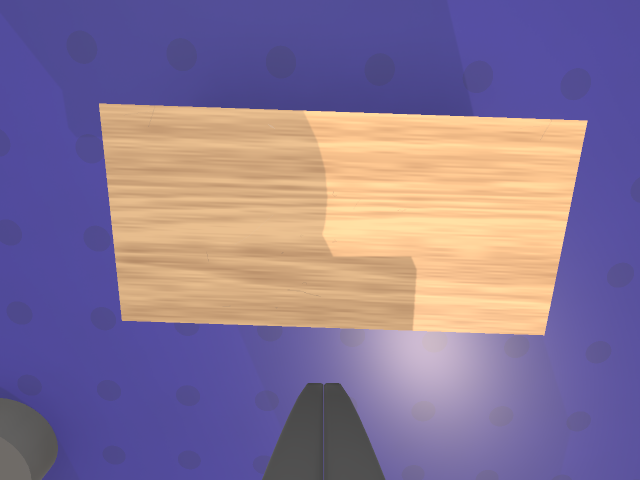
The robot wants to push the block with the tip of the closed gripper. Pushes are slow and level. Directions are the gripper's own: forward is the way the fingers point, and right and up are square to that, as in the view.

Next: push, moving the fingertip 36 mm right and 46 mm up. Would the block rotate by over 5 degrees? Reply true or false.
true

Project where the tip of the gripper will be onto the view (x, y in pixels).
(431, 272)

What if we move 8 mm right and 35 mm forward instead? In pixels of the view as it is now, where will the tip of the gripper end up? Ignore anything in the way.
(341, 341)

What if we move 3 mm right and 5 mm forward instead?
(331, 384)

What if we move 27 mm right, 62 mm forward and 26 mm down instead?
(374, 359)
